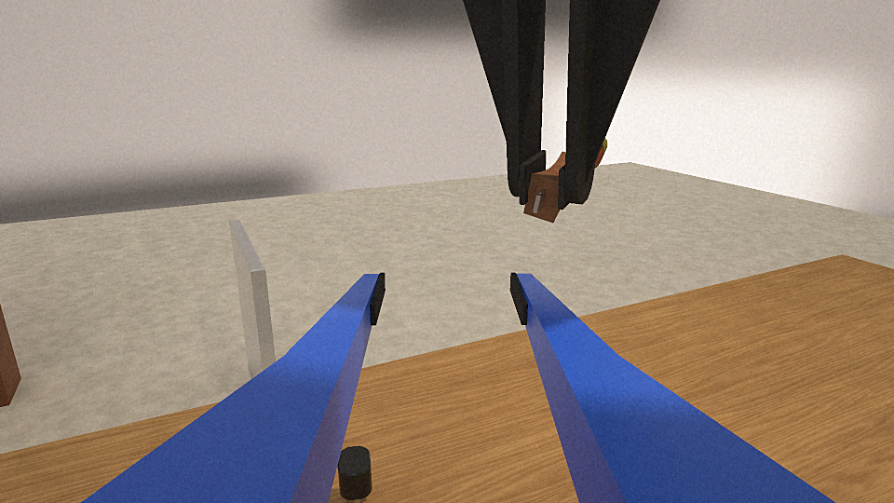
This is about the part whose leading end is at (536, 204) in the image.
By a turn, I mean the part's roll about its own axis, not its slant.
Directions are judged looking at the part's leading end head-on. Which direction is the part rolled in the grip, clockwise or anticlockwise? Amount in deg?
12 deg clockwise

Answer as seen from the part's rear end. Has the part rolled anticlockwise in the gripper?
Yes
